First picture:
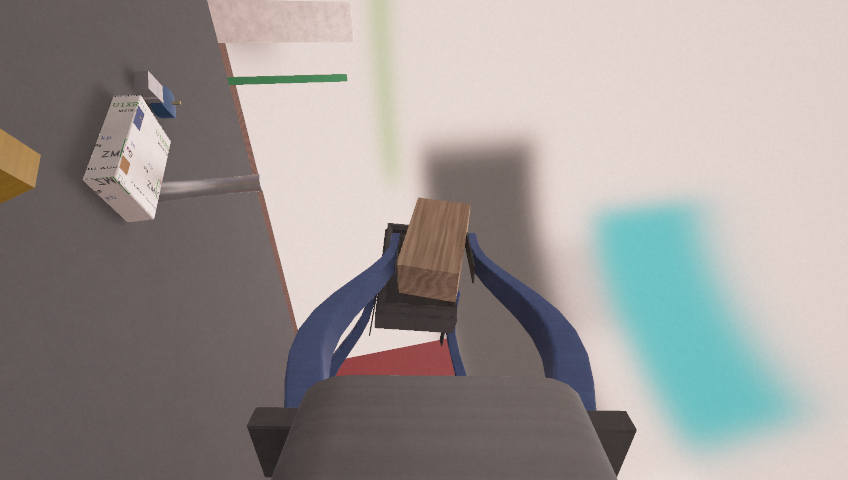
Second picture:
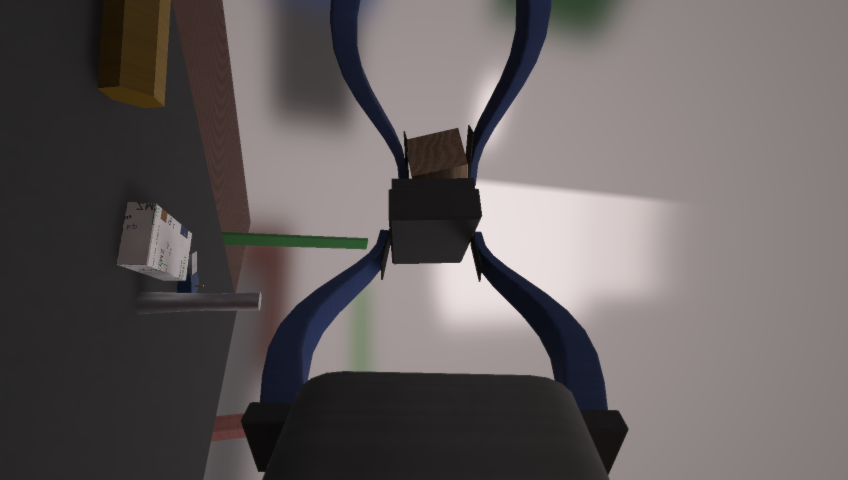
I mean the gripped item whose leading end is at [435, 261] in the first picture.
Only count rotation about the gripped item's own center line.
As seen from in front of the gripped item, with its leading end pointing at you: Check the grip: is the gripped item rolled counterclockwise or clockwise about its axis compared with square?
Counterclockwise

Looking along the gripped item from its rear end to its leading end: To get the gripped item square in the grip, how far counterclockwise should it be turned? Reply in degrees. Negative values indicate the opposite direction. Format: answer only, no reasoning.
11

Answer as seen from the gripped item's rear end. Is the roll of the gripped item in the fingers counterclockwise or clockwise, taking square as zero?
Clockwise

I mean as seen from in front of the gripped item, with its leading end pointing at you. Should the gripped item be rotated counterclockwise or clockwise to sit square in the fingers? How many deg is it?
11 degrees clockwise
